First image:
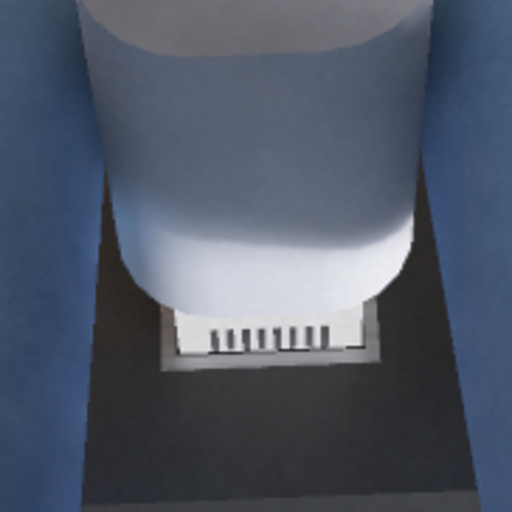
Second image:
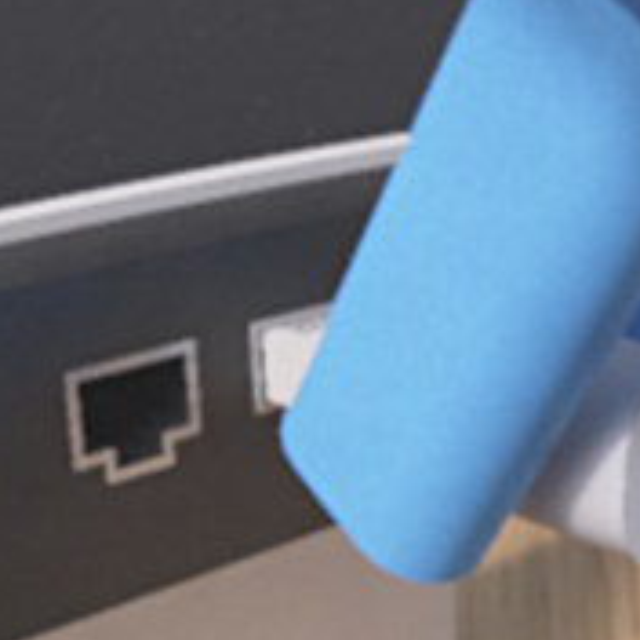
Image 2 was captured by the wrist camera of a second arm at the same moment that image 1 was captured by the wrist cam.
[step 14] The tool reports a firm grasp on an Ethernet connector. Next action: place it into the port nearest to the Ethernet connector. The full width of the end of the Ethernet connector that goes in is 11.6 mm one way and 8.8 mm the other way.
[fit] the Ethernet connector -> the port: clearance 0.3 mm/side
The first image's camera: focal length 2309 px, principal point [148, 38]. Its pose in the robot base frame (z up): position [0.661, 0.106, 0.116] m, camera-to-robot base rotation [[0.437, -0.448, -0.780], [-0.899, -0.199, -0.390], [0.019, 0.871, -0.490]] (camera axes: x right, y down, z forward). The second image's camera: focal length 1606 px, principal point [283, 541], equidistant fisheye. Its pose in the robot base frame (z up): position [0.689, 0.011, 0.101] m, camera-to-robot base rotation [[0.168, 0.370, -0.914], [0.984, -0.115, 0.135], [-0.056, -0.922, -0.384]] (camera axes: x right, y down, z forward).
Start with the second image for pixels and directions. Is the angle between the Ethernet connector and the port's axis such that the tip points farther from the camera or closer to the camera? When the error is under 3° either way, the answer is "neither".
neither
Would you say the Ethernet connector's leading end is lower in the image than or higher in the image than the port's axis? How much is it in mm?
higher, 0.2 mm
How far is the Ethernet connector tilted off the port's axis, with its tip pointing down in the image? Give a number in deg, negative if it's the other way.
-0.2
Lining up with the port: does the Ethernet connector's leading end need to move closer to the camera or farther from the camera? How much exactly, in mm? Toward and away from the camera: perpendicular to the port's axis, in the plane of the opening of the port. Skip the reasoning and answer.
farther, 0.1 mm
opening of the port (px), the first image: [268, 301]
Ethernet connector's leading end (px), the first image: [268, 303]
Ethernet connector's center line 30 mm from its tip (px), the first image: [258, 85]
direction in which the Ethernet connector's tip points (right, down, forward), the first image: [0.06, 0.49, 0.87]
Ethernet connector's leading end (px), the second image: [310, 352]
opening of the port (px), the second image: [309, 354]
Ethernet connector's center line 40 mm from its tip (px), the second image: [628, 445]
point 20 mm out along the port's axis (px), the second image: [453, 395]
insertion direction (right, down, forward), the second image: [-0.63, -0.27, 0.73]
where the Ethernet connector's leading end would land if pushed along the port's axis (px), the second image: [308, 351]
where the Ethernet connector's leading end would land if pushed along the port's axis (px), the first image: [268, 304]
